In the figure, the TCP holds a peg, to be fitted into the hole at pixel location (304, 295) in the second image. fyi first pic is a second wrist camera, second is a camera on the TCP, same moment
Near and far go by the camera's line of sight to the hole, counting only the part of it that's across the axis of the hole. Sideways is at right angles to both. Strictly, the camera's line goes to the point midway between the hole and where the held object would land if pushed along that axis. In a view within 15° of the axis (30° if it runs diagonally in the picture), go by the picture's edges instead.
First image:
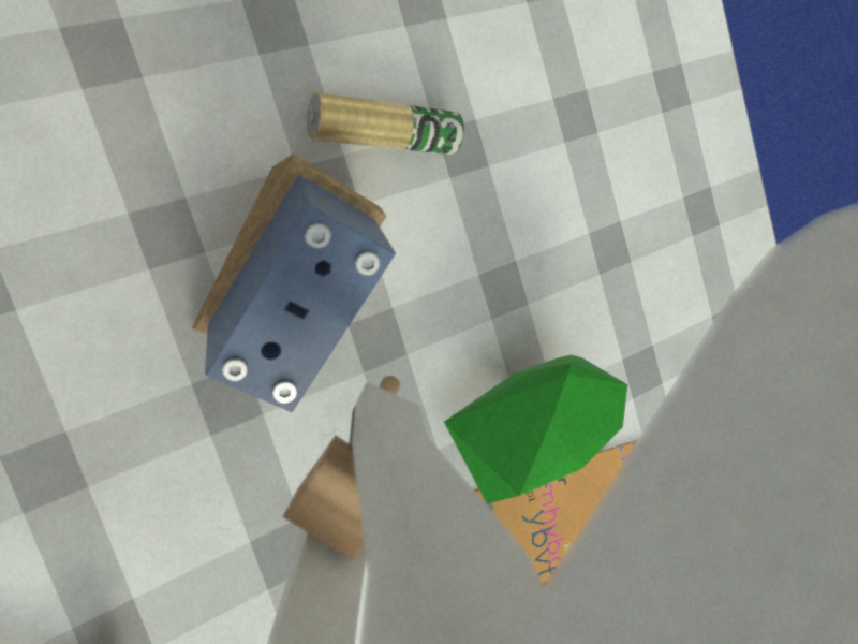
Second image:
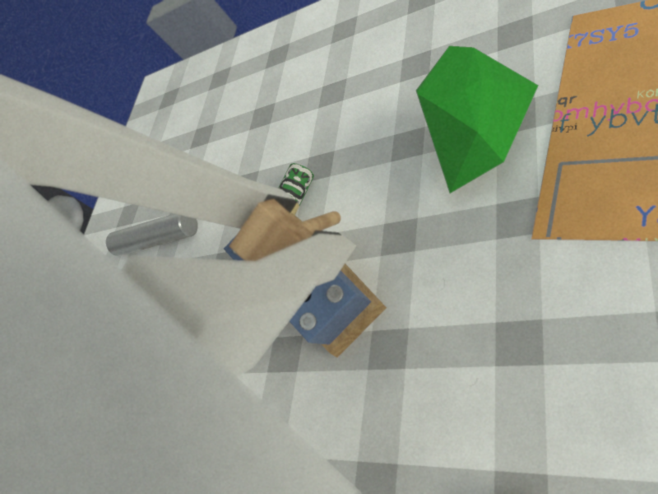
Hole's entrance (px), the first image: [271, 350]
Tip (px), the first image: [390, 383]
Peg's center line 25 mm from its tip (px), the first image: [370, 432]
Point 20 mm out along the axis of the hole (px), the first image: [275, 388]
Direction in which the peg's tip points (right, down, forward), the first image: [0.13, -0.36, 0.92]
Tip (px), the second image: [334, 217]
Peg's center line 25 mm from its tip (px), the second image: [307, 227]
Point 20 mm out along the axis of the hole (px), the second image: [287, 289]
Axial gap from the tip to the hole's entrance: 9 mm
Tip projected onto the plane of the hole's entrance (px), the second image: [340, 223]
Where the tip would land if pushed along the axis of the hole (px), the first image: [384, 367]

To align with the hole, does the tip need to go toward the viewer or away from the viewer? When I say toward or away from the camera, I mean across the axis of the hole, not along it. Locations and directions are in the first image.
Toward

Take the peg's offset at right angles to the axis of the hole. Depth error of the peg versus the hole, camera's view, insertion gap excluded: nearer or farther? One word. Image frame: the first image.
farther
